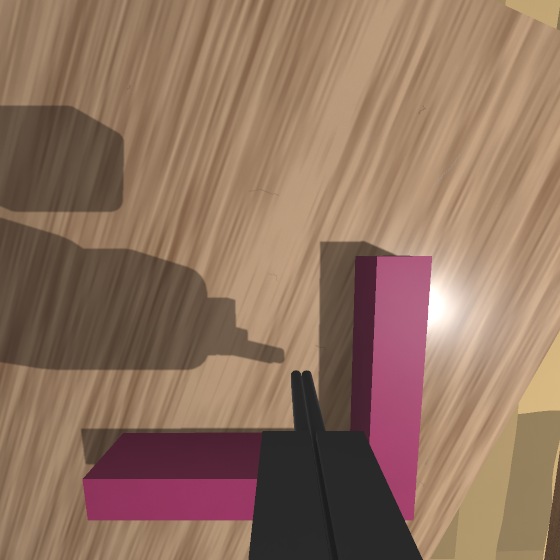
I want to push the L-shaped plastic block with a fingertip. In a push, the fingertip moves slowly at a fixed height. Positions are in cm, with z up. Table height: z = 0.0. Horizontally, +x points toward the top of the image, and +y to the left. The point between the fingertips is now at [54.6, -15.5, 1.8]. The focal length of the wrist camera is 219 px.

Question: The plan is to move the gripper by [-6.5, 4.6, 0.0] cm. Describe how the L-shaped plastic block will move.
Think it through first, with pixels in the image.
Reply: The push goes from [301, 377] to [216, 485].
In the image, it goes mostly down.
The center of mass is at [302, 429]. Projected to the push's height, it's at [303, 434].
The push's line passes left of the center of mass.
Pushing down, left of the center of mass, turns it counterclockwise.
Answer: It slides, and turns counterclockwise by about 10° (seen from above).

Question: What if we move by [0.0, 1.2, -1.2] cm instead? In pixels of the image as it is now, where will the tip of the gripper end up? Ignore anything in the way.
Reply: [277, 366]

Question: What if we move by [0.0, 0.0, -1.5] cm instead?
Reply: [298, 363]

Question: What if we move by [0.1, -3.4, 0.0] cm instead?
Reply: [365, 375]

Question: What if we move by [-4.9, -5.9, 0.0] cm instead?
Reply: [407, 462]

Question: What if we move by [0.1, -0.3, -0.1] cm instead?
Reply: [307, 375]

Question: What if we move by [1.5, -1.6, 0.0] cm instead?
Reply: [333, 350]
